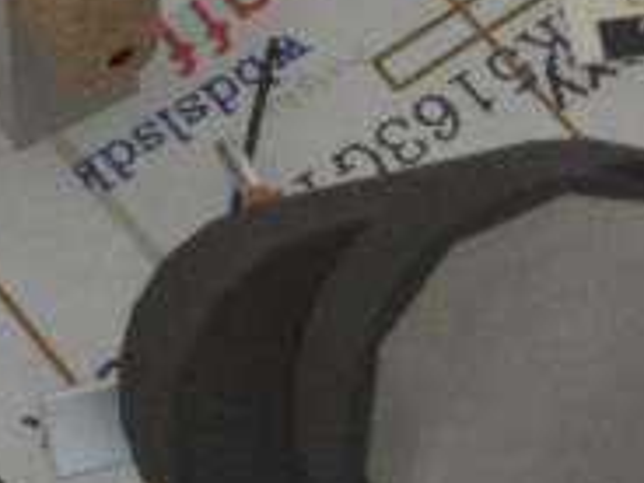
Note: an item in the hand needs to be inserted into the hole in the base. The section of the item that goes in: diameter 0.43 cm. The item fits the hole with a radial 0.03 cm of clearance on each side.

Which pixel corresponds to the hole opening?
[121, 57]

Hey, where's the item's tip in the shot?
[224, 143]

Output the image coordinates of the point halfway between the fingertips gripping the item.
[306, 288]

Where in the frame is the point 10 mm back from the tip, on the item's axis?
[250, 185]

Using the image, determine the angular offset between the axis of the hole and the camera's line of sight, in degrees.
62 degrees

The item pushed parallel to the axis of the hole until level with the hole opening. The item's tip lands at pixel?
[201, 109]

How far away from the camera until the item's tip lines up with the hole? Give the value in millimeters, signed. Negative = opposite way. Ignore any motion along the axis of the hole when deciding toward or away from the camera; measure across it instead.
-33
